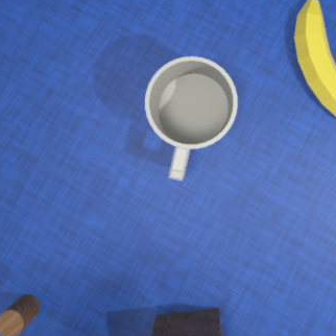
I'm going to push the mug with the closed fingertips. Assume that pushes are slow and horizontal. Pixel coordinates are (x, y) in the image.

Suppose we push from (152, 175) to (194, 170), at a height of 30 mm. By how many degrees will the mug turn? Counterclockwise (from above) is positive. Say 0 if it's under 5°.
19
